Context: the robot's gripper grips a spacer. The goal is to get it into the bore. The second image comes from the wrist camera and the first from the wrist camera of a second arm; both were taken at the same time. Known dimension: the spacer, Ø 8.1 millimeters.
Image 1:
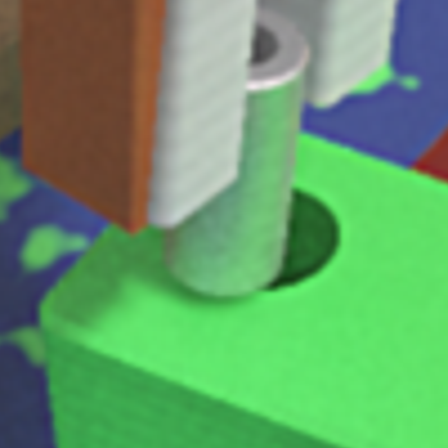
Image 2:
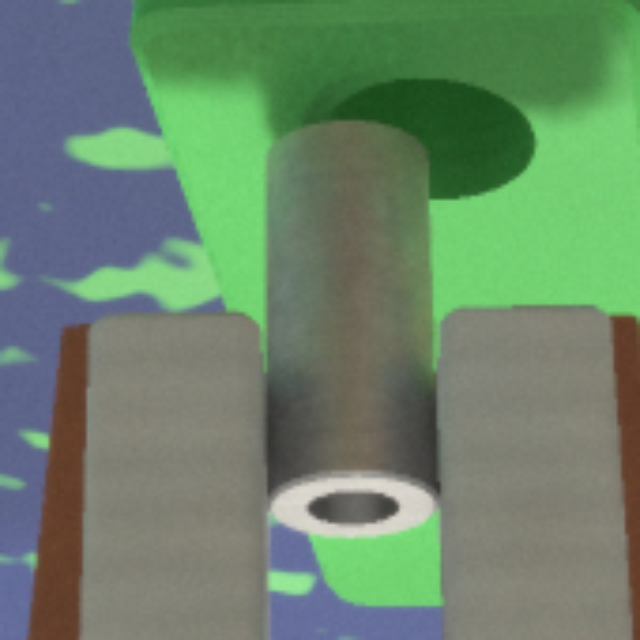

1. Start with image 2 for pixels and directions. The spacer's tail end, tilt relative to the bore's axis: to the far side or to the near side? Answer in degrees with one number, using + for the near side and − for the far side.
-6
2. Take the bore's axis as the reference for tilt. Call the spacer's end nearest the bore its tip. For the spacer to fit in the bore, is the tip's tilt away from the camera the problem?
No
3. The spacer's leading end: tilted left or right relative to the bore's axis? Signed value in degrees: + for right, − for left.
-5
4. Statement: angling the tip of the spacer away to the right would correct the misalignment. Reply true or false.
true
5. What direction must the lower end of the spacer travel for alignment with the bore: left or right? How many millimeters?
Right, 4.1 mm
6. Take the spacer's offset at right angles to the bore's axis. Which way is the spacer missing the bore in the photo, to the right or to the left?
It's missing it to the left.
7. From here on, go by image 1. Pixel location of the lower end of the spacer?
(222, 252)
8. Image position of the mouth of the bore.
(263, 236)
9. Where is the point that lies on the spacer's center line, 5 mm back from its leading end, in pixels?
(228, 198)
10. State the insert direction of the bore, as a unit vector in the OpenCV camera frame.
[0.01, 0.76, 0.65]
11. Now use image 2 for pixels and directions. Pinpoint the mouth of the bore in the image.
(430, 140)
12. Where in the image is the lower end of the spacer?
(346, 161)
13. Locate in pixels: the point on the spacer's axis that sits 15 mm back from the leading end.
(352, 439)
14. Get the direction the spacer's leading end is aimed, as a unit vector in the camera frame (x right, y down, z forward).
[-0.01, -0.88, 0.47]
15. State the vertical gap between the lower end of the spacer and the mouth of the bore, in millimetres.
1.6 mm
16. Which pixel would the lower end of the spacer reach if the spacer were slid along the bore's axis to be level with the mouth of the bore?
(348, 135)
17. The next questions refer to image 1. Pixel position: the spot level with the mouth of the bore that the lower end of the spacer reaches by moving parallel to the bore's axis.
(224, 269)
